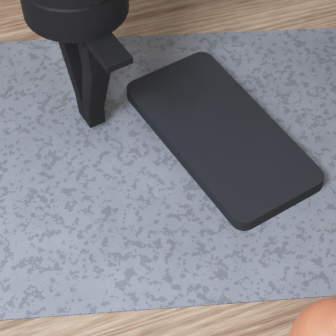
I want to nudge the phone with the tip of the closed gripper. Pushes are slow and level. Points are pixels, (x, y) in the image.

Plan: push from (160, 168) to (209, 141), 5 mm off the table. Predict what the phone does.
It slides along with almost no turn.
